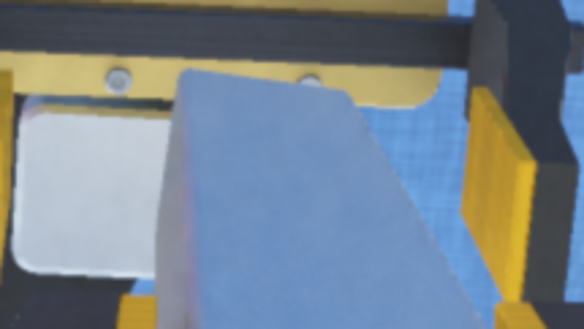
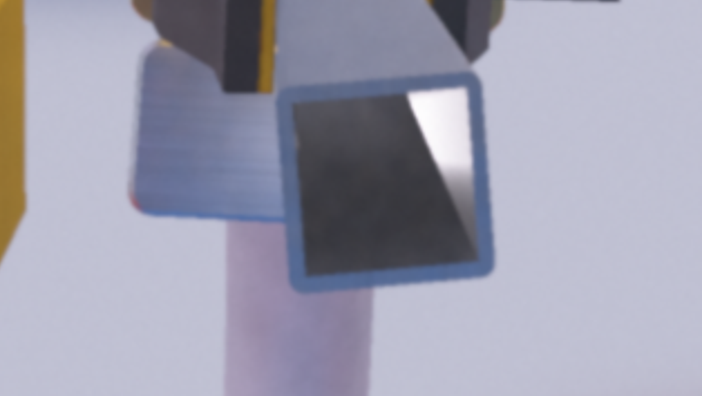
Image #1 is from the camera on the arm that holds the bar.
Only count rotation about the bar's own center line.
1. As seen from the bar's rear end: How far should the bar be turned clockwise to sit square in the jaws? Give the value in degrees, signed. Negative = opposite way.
-7.0

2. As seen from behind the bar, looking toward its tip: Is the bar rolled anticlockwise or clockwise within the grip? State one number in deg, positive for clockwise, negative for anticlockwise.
7.0

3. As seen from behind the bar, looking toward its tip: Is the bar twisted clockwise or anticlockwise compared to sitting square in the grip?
clockwise

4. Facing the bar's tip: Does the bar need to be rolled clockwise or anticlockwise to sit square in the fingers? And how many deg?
7.0° clockwise
